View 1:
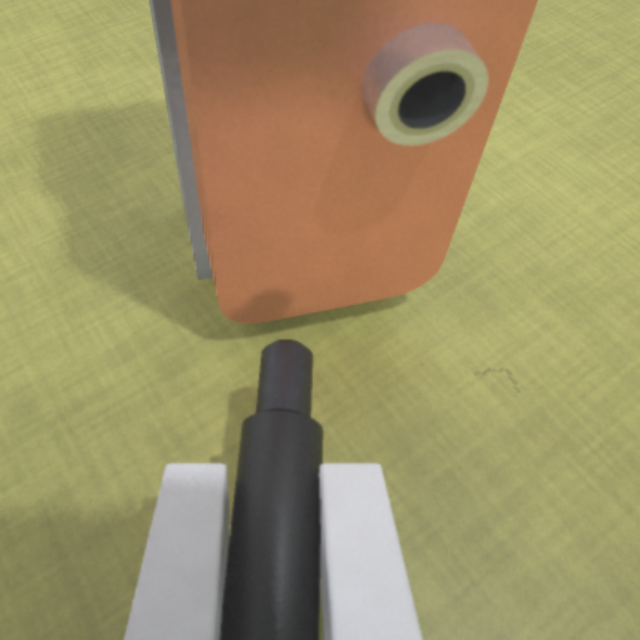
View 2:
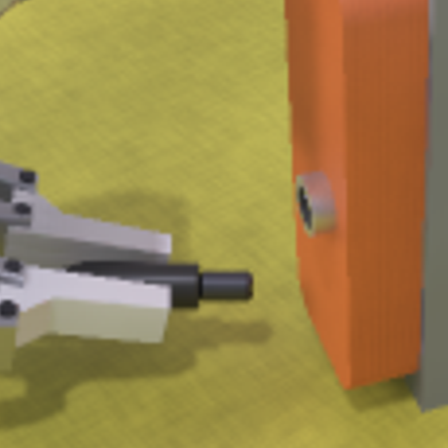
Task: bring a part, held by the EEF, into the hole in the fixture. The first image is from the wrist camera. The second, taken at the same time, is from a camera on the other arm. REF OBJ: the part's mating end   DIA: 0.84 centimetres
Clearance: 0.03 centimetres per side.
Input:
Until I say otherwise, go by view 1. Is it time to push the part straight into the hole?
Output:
Not yet. Swing the part's back end 15° right and 8° to the far side, pivoting on its leading end. Move the part 32 mm right and 31 mm to the near side. Then push it straight in.
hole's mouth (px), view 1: (431, 100)
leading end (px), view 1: (287, 348)
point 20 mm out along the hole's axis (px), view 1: (501, 218)
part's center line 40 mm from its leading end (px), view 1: (269, 627)
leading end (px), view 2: (252, 286)
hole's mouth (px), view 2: (304, 206)
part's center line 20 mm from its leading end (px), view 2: (175, 285)
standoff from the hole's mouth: 9 mm
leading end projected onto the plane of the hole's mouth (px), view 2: (286, 278)
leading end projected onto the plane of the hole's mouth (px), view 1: (274, 301)
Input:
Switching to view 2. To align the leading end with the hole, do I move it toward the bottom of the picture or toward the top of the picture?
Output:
up
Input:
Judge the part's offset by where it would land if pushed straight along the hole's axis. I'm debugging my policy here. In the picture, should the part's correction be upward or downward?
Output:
Upward
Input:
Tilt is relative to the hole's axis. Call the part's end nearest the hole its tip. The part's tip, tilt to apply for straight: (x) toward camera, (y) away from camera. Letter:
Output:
y
